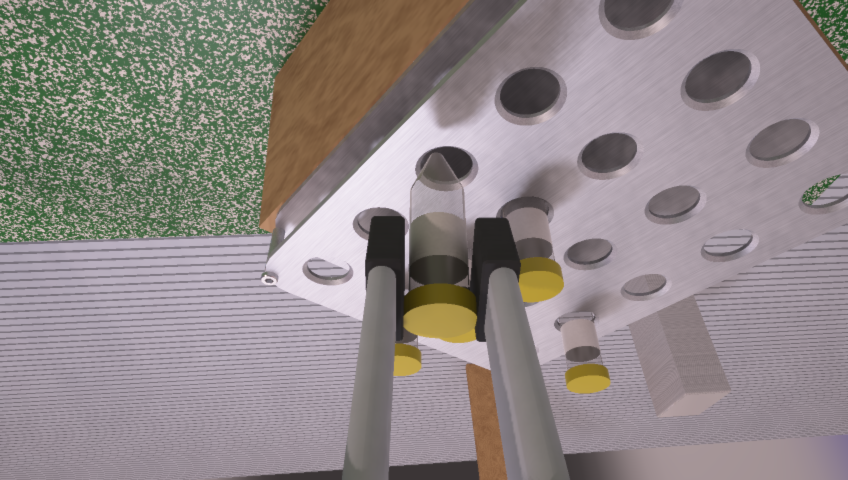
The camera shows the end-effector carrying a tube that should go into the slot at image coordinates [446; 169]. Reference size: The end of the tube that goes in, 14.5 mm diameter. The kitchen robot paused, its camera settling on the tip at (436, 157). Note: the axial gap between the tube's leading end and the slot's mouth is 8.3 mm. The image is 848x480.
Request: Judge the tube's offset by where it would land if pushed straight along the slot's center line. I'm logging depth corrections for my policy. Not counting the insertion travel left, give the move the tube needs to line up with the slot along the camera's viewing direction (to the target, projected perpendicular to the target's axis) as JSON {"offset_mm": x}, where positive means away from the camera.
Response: {"offset_mm": 13.2}
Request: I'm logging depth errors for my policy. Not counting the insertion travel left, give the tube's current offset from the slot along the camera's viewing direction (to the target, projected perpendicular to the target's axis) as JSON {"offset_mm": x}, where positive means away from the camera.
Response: {"offset_mm": -13.2}
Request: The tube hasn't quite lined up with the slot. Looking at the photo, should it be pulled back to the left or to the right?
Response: It should be pulled back to the right.
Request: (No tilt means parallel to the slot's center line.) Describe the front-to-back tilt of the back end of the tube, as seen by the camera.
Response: Leaning away from the camera
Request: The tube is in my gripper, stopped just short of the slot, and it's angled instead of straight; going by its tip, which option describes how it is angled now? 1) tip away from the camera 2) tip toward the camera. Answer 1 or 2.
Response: 2
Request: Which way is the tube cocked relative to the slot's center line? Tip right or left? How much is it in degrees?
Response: 0°
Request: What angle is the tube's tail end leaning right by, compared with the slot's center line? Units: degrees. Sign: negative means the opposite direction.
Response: 0
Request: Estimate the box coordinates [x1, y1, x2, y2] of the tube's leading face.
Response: [429, 152, 442, 161]
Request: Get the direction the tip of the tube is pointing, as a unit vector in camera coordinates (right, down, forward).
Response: [0.00, -0.82, 0.58]
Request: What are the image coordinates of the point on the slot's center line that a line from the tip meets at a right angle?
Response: (447, 189)
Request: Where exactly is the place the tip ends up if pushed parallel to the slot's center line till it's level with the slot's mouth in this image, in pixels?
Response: (435, 137)
